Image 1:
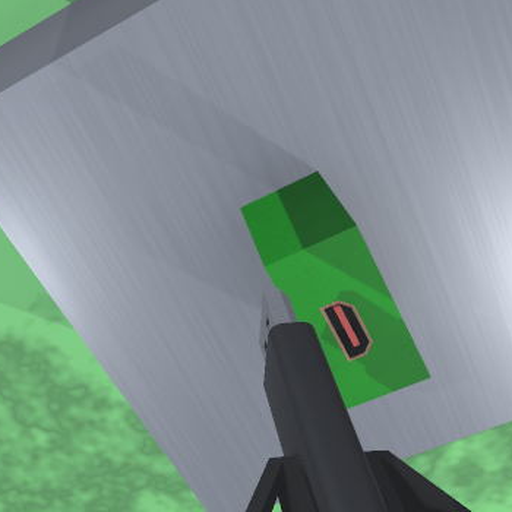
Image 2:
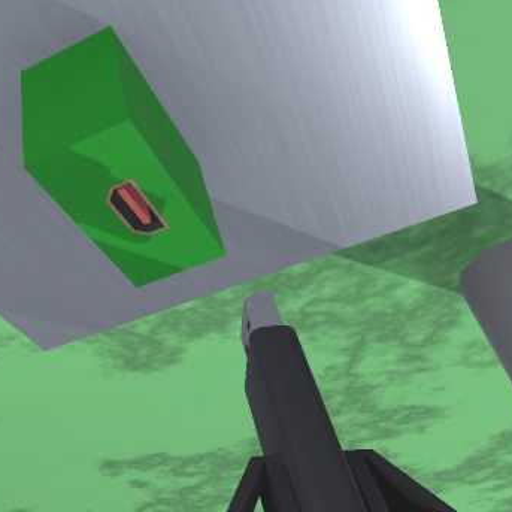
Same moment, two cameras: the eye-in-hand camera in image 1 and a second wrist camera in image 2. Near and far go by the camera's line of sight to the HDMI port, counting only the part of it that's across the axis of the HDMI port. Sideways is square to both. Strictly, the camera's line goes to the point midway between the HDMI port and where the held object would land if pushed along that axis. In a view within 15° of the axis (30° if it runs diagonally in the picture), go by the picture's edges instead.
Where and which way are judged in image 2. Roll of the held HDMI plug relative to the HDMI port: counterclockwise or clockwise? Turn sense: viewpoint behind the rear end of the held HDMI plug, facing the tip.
Clockwise
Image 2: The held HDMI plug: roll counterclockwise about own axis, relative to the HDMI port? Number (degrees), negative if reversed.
-25
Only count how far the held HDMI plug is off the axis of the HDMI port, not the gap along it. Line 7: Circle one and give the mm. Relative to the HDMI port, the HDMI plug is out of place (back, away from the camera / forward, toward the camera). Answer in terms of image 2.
Back, away from the camera, 19 mm
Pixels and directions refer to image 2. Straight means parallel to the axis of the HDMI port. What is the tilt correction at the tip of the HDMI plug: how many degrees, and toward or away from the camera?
11° toward the camera
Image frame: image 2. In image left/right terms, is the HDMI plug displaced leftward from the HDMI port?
No
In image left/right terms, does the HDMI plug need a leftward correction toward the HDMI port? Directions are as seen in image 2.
Yes
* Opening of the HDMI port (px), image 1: (348, 329)
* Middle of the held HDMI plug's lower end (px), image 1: (273, 314)
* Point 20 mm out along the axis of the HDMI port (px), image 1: (387, 400)
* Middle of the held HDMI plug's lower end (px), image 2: (254, 317)
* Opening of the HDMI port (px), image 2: (135, 210)
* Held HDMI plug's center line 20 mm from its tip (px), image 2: (288, 418)
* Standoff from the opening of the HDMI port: 14 mm
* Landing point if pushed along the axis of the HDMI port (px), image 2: (234, 252)
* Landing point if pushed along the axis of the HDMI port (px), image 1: (256, 270)
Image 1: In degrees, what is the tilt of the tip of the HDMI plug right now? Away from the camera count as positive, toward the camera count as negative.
-11°
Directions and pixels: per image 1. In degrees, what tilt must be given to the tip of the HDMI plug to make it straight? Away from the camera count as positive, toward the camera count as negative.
+11°
